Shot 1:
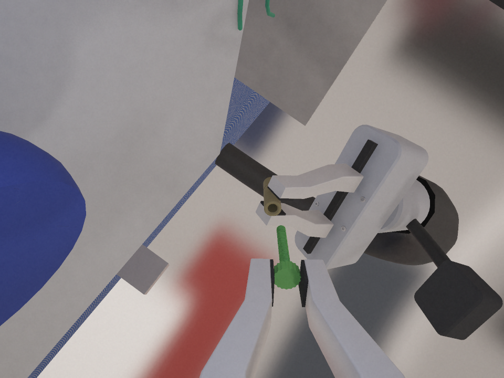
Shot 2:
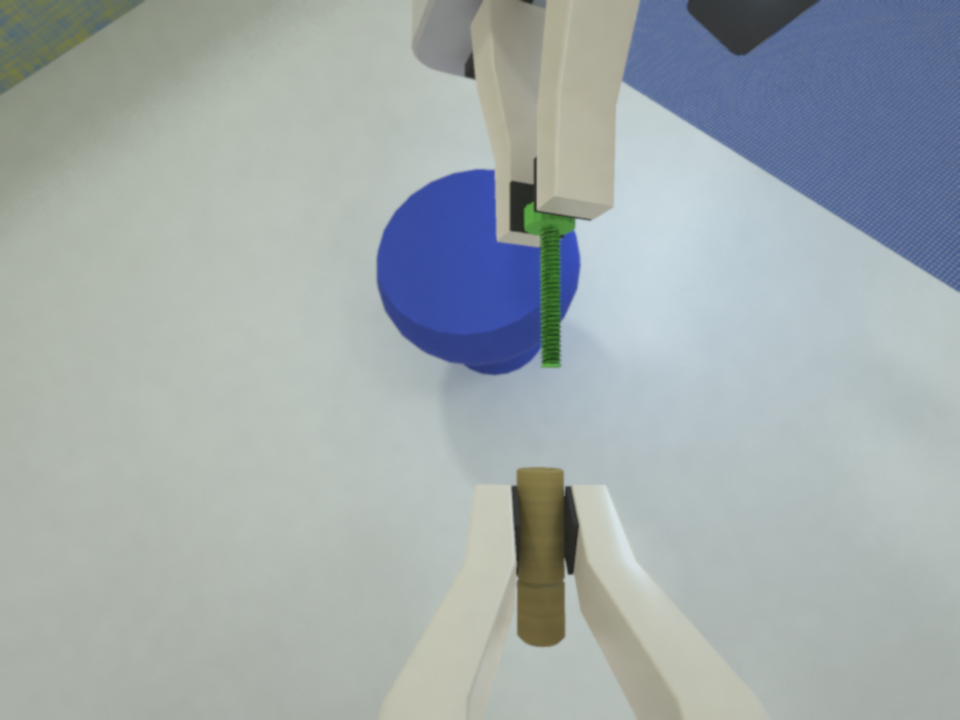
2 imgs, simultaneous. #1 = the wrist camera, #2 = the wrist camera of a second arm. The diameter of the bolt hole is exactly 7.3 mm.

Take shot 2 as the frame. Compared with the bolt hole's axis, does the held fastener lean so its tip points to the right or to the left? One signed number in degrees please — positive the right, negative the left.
0
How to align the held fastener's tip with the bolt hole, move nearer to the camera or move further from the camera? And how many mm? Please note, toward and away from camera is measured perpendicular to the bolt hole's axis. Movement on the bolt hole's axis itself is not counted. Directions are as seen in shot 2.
Further, 3.0 mm
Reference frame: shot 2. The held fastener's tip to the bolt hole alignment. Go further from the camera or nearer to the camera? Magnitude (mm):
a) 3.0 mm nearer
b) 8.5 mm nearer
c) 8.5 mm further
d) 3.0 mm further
d
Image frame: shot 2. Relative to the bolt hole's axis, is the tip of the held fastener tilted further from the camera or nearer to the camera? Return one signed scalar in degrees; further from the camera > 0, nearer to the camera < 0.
0
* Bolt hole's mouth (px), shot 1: [272, 208]
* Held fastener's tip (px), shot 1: [280, 228]
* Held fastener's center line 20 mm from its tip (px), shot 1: [283, 248]
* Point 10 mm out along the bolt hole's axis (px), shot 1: [273, 216]
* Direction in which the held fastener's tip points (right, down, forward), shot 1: [0.01, -0.45, 0.89]
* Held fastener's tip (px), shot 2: [551, 367]
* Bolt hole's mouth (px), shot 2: [540, 469]
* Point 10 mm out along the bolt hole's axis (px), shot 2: [539, 432]
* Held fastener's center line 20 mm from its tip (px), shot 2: [550, 295]
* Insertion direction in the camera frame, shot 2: [0.00, 0.99, -0.11]
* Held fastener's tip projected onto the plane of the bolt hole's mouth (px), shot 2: [551, 470]
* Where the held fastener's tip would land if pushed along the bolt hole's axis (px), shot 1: [278, 207]
